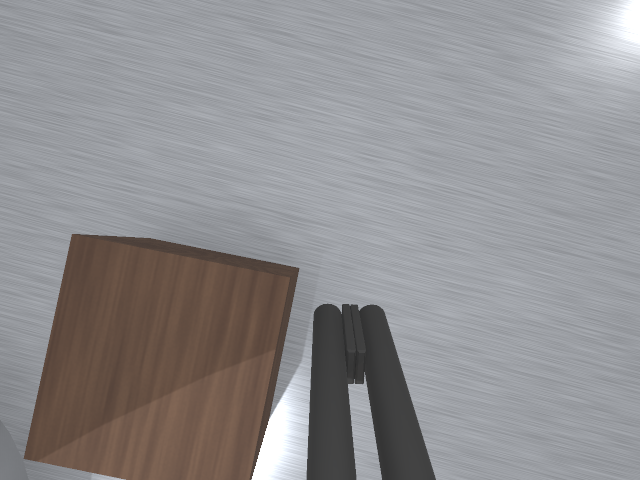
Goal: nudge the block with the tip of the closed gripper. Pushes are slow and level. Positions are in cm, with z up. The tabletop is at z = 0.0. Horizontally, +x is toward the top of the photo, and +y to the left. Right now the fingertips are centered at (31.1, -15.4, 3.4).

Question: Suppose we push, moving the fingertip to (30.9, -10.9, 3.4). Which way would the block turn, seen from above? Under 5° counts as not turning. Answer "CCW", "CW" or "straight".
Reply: CCW
